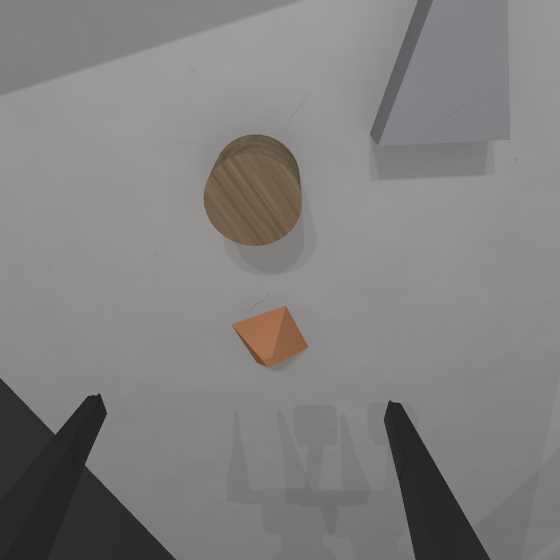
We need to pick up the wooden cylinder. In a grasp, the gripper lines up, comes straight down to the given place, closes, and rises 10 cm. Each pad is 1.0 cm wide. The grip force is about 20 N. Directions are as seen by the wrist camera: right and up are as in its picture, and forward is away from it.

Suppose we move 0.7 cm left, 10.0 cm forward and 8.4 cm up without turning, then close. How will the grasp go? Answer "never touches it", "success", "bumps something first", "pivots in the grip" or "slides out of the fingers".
never touches it
